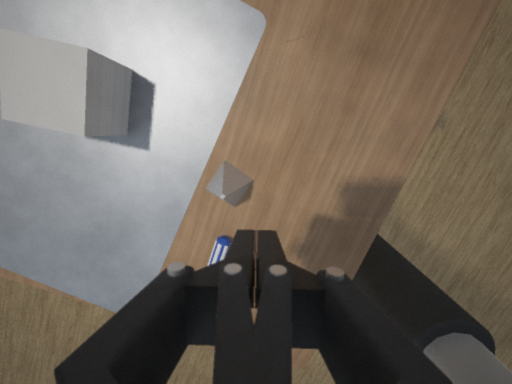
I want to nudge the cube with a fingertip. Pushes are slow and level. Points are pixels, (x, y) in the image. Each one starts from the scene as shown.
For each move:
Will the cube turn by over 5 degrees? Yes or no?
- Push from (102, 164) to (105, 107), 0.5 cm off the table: Yes
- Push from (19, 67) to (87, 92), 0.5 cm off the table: No
